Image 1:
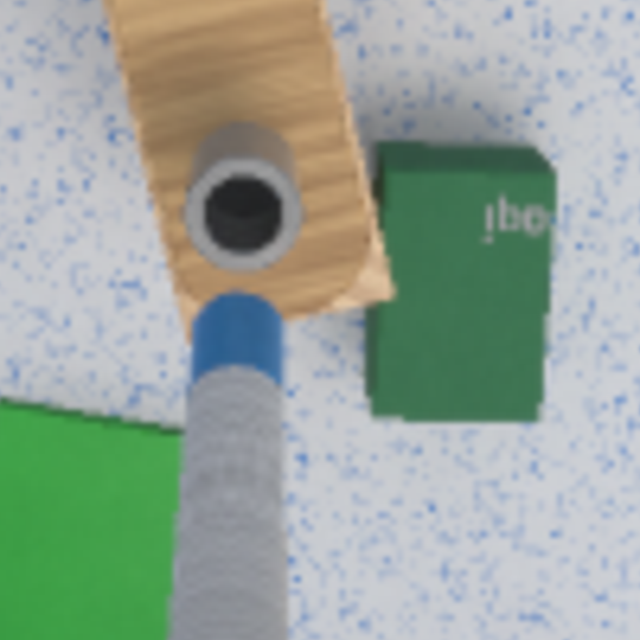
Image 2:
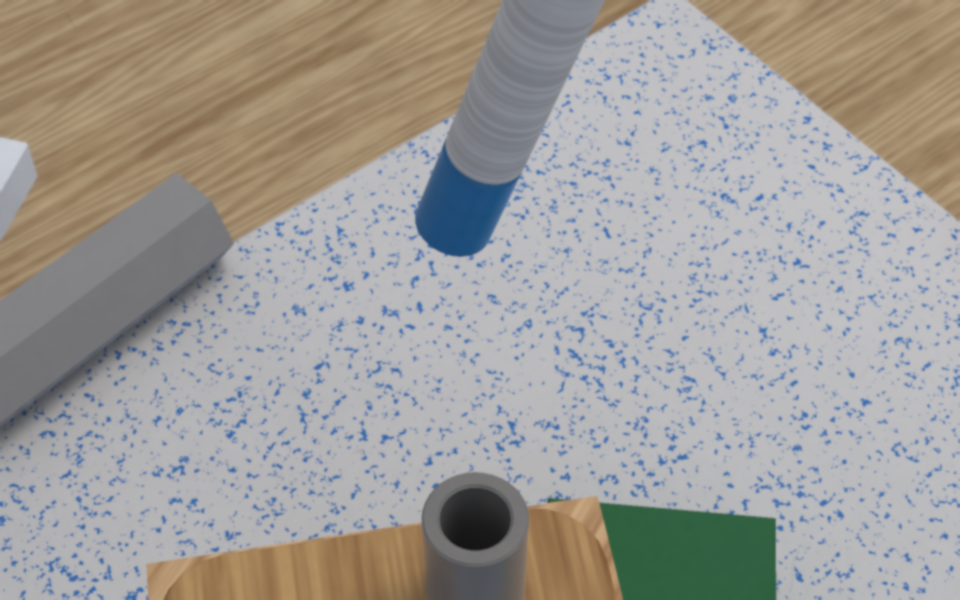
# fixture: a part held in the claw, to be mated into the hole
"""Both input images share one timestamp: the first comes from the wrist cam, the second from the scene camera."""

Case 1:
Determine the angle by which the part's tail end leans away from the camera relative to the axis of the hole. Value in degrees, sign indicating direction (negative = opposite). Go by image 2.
-2

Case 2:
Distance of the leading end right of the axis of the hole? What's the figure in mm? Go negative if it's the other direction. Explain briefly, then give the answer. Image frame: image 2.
Leading end at (451, 229), hole at (475, 517)
Gap along the axis ≈ 68.1 mm
Pushed straight in, it lands at (455, 516)
Its miss has a component of 19.6 px left
Scale that way ≈ 6.7 px/mm
Offset = 19.6 / 6.7 = 2.9 mm
So: -2.9

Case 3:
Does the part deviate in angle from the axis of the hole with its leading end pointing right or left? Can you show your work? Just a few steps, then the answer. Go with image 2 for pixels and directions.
Leading end at (451, 229)
30 mm back along its center line: (526, 59)
If it were straight, that would be at (448, 46)
The difference has a component of 78.3 px right
At about 9.7 px/mm, that's 78.3 / 9.7 = 8.1 mm
Its tail end leans asin(8.1 / 30) = 16° that way, so its leading end points left
So: left

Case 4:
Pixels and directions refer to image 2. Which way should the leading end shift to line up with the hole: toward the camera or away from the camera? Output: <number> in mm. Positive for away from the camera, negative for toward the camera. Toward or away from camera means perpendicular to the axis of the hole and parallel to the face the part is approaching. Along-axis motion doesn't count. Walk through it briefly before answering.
Leading end at (451, 229), hole at (475, 517)
Gap along the axis ≈ 68.1 mm
Pushed straight in, it lands at (455, 516)
Its miss has a component of 1.5 px away from the camera
Scale that way ≈ 5.89 px/mm
Offset = 1.5 / 5.89 = 0.3 mm
So: -0.3

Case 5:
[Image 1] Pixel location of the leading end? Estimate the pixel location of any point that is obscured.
(238, 326)

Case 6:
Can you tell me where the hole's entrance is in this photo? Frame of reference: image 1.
(243, 214)

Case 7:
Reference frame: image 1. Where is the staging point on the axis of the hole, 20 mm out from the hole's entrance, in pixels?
(242, 248)

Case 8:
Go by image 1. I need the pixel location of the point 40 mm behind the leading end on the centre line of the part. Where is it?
(229, 573)

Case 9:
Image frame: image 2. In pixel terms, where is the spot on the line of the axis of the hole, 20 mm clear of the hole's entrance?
(475, 446)

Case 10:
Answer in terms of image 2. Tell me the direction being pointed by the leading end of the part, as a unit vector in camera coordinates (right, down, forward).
[-0.27, 0.55, 0.79]

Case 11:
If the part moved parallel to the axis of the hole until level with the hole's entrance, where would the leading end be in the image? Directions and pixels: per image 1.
(243, 193)
